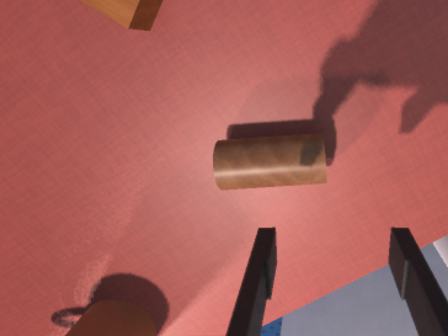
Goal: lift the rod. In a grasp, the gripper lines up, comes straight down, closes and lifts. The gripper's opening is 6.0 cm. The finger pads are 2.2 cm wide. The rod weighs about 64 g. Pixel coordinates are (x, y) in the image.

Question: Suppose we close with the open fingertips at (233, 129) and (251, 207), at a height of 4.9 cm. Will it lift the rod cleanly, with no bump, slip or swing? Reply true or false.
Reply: false
